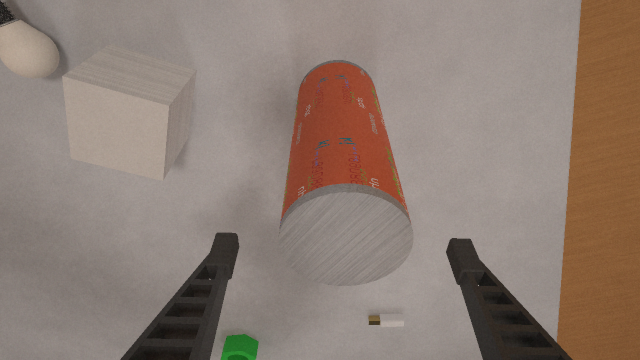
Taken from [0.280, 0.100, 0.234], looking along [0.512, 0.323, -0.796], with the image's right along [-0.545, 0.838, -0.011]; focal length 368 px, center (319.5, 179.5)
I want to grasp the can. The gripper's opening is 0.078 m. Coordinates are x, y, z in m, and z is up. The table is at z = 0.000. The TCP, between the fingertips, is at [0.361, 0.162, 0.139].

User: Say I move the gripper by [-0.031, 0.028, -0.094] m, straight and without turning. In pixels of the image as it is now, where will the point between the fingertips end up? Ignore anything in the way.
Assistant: [409, 105]

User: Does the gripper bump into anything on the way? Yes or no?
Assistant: Yes

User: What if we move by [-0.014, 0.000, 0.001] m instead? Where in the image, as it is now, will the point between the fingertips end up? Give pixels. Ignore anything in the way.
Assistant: [366, 222]

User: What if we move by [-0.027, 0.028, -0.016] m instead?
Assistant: [437, 200]

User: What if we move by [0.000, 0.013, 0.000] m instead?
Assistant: [370, 255]

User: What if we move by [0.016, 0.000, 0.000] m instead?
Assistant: [319, 266]
